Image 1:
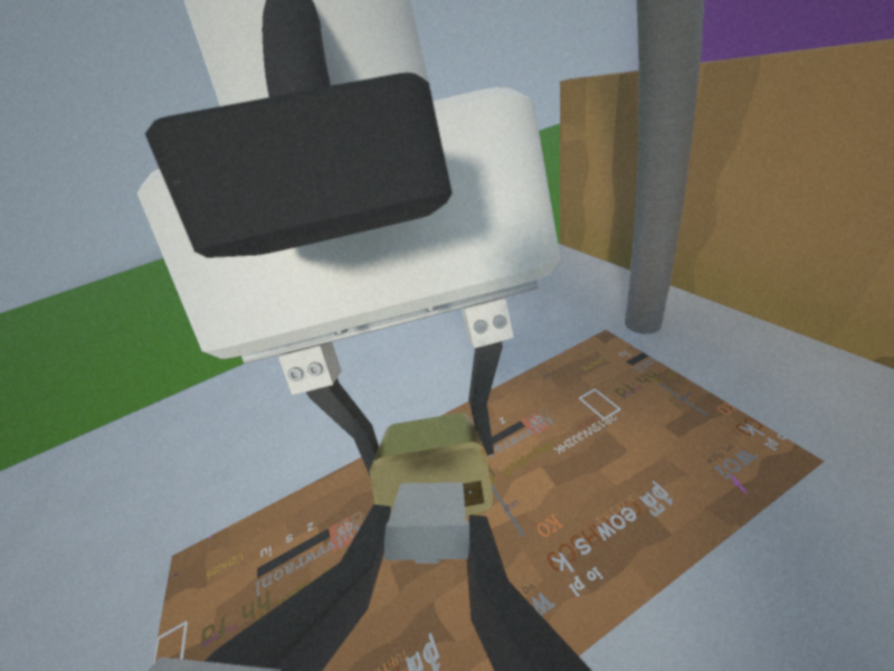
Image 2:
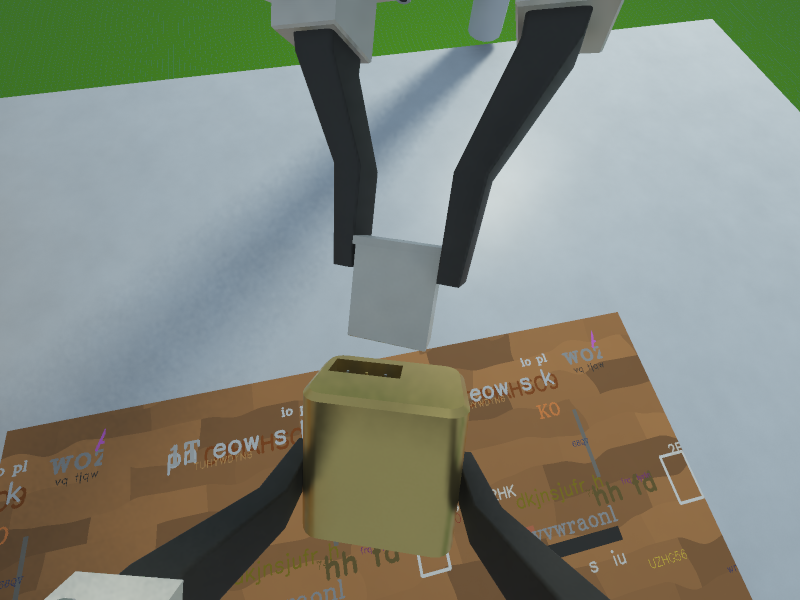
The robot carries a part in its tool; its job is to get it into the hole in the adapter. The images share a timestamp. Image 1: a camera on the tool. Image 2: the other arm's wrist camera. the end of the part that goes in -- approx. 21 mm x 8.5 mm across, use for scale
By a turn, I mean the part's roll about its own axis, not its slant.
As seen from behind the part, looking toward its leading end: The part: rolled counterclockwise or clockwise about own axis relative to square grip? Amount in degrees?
7° counterclockwise
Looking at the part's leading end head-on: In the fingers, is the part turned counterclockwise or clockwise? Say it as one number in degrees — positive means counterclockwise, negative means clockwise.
-7
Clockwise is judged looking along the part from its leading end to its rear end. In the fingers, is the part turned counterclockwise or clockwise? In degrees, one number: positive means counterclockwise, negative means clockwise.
-7
